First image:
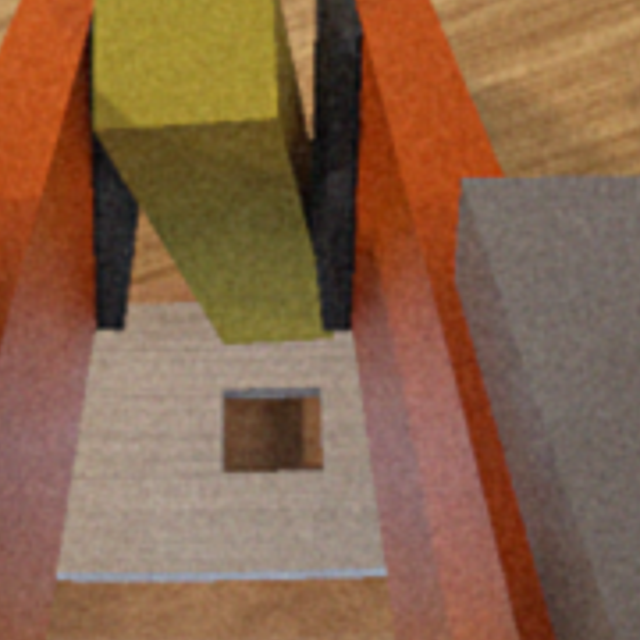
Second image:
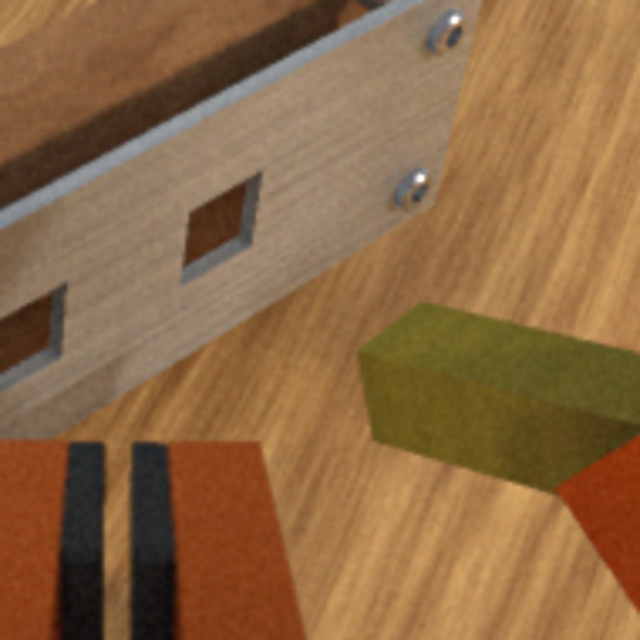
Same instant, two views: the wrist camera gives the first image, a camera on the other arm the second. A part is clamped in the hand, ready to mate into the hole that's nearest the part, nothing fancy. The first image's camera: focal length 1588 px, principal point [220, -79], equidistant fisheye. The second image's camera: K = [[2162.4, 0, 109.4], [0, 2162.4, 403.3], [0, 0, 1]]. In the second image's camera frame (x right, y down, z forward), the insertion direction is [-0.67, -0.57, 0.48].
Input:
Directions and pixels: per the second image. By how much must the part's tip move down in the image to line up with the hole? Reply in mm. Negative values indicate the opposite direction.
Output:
-0.5
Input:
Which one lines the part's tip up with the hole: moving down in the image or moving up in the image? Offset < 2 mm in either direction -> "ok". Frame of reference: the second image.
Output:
ok
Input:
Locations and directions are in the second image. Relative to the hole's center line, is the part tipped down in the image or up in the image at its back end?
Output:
Up
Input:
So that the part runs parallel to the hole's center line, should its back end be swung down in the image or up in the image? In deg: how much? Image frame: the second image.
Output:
18° down
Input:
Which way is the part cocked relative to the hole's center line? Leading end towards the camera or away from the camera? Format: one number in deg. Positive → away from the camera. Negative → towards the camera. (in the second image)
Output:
+15
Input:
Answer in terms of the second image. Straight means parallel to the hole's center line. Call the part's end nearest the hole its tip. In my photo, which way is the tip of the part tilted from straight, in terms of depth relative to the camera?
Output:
Away from the camera
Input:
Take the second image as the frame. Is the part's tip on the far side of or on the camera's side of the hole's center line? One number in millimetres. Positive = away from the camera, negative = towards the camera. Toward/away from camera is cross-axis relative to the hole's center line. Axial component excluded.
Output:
-0.5
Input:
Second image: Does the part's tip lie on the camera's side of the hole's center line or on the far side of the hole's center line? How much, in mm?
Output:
0.5 mm to the camera's side
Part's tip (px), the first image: [277, 288]
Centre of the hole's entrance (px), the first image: [272, 429]
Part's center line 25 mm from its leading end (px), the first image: [248, 211]
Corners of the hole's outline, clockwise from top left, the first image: [222, 388], [320, 386], [324, 470], [222, 473]
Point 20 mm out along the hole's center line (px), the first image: [269, 314]
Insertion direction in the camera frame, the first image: [0.04, 0.76, 0.65]
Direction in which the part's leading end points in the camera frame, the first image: [0.12, 0.44, 0.89]
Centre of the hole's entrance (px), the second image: [221, 229]
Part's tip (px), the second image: [397, 371]
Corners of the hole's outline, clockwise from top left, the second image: [189, 211], [263, 169], [251, 245], [179, 287]
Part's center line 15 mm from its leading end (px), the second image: [532, 407]
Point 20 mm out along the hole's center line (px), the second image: [370, 343]
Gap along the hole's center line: 24.0 mm
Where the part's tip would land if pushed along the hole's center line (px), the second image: [216, 231]
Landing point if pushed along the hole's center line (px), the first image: [279, 429]
